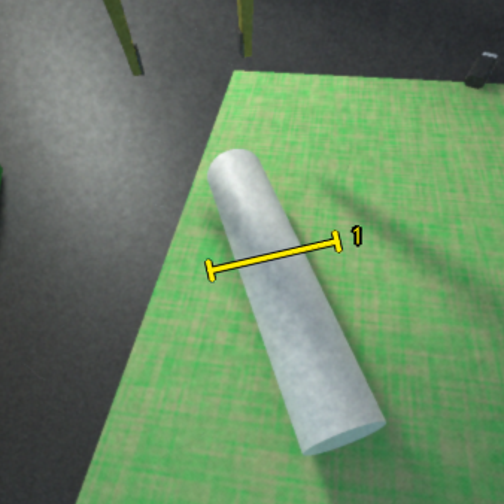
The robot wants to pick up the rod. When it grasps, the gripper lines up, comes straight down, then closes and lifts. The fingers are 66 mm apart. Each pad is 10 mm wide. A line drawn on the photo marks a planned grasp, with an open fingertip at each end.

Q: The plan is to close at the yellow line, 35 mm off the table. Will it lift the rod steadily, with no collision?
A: No
